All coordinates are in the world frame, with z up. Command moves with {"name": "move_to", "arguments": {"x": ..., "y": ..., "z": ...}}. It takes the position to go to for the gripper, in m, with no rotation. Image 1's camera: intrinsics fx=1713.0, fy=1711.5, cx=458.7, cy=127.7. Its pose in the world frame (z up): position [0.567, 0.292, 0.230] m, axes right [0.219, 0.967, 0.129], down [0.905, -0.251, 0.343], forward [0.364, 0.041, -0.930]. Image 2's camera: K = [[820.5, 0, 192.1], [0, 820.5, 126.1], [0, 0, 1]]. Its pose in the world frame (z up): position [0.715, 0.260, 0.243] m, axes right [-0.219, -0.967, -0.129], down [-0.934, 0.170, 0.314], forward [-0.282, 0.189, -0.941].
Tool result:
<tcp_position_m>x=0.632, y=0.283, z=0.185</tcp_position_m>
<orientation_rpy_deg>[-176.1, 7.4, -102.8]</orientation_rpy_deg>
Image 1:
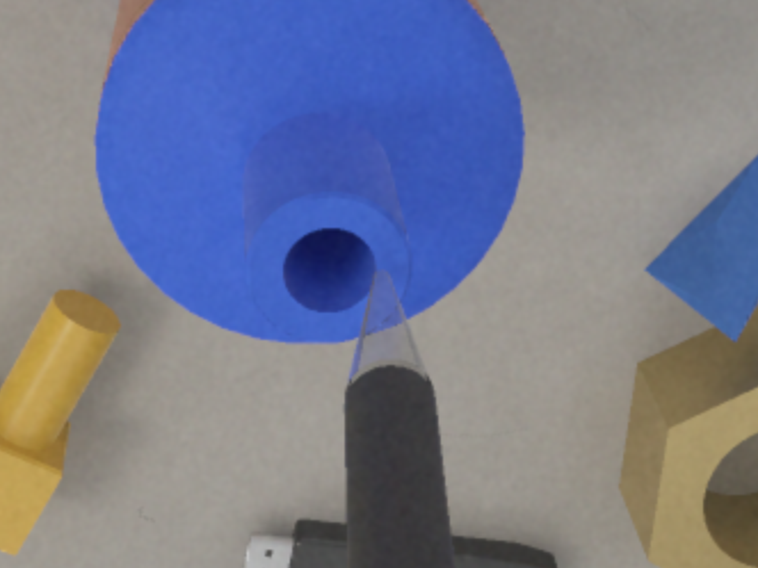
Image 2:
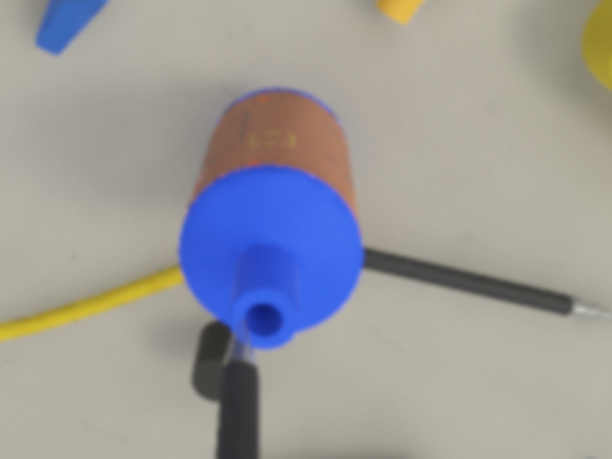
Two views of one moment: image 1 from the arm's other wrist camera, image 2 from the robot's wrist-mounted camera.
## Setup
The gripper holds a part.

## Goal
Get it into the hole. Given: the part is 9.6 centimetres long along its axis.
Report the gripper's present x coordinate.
0.632
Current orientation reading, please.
[-176.1, 7.4, -102.8]
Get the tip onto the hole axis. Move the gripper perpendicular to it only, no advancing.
{"name": "move_to", "arguments": {"x": 0.631, "y": 0.279, "z": 0.185}}
